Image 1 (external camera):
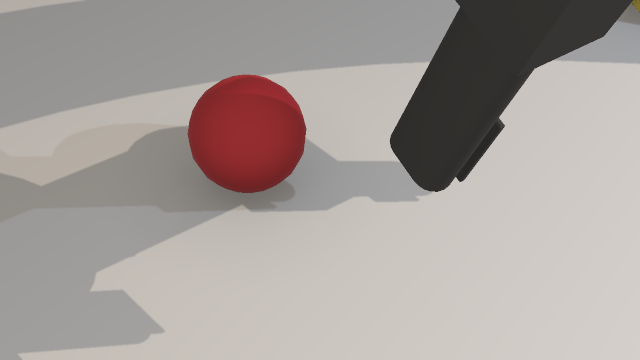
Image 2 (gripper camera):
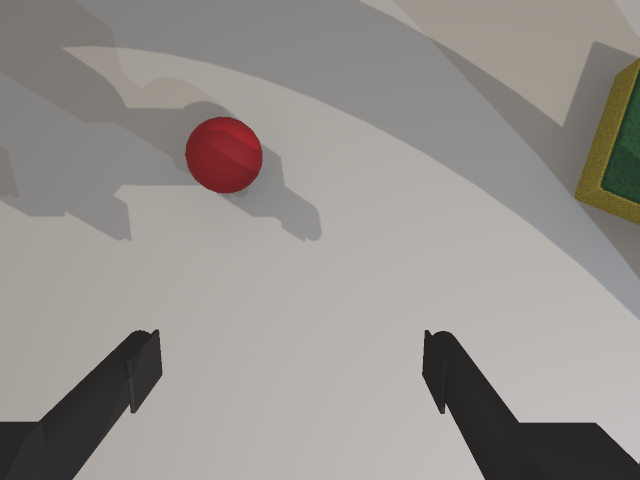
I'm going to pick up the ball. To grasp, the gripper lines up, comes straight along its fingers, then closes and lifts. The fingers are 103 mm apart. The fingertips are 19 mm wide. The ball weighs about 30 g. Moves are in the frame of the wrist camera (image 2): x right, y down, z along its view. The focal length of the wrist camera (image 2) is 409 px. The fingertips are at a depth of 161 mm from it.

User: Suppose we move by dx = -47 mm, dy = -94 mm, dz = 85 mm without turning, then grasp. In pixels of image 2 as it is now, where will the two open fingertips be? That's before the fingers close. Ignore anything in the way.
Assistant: [138, 157] and [309, 157]

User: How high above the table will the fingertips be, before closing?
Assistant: 26 mm

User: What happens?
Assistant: It's held firmly, and lifts cleanly.

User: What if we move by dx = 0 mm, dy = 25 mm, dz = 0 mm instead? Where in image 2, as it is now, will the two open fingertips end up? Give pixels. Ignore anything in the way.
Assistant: [161, 416] and [423, 416]

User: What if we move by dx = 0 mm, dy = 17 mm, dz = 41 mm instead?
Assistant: [193, 363] and [402, 364]
